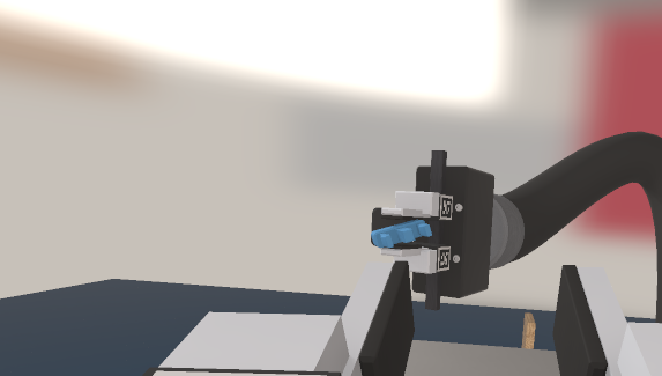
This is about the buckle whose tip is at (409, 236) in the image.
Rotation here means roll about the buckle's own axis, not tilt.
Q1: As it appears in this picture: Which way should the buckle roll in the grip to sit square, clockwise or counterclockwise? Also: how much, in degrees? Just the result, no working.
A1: 18° clockwise
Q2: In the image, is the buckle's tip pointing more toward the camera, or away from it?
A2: Toward
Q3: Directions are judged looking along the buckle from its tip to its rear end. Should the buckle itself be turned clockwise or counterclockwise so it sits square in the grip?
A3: Clockwise
